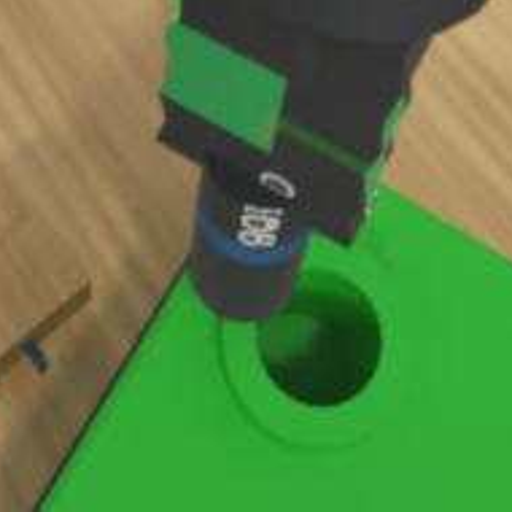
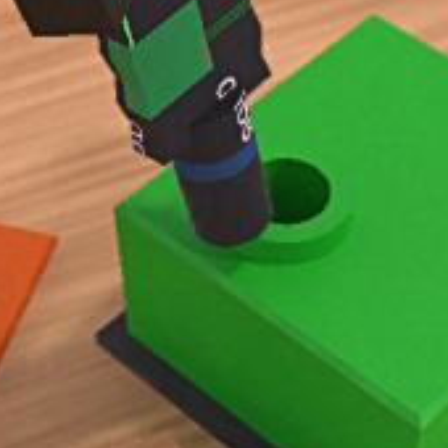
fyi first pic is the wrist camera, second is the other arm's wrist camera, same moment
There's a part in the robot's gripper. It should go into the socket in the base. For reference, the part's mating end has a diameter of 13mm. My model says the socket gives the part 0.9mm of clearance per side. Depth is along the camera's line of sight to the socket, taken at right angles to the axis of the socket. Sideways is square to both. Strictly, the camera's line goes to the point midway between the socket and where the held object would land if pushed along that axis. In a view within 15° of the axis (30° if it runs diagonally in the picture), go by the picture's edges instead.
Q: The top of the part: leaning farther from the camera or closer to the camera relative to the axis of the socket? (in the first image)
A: farther
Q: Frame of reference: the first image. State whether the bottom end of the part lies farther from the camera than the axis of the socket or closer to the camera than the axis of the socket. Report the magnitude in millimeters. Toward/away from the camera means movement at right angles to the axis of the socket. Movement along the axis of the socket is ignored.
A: 1.7 mm farther
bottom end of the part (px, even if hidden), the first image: [242, 269]
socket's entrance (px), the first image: [319, 335]
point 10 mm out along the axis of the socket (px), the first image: [333, 313]
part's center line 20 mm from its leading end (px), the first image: [262, 178]
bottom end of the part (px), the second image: [232, 218]
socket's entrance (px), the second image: [285, 190]
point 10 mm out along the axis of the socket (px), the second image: [287, 146]
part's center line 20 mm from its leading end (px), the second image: [206, 122]
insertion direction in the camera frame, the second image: [0.02, 0.58, 0.82]
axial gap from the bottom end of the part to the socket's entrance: 1.3 mm
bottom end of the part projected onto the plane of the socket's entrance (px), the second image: [233, 224]
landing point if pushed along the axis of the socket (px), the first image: [241, 272]
